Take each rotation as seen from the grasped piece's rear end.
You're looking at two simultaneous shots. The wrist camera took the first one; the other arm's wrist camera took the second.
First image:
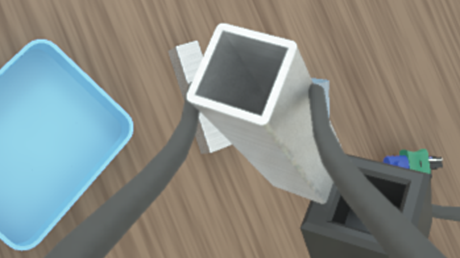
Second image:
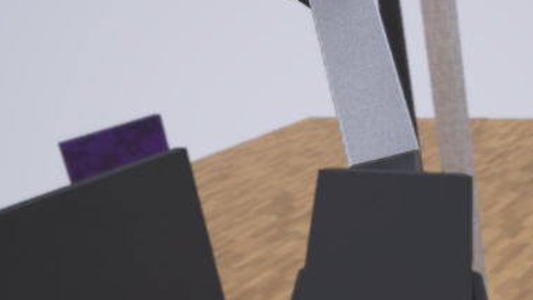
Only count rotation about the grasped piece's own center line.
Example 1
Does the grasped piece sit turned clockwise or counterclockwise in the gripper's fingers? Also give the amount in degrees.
20° clockwise
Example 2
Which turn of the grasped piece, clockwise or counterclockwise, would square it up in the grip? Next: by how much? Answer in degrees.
20° counterclockwise
